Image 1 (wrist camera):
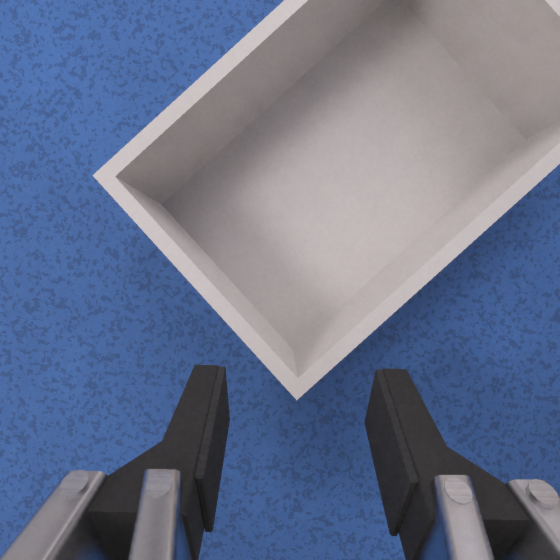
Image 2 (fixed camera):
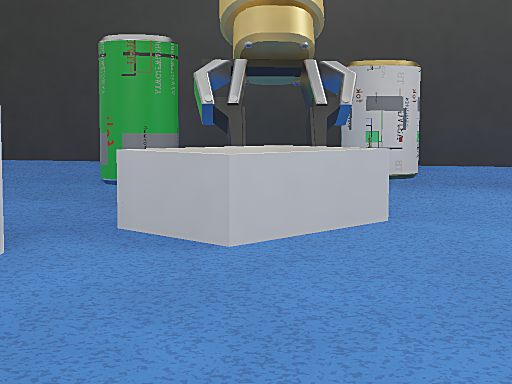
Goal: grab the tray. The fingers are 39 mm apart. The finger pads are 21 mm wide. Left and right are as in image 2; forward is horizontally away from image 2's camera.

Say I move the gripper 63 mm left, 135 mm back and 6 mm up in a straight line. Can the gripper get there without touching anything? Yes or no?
No
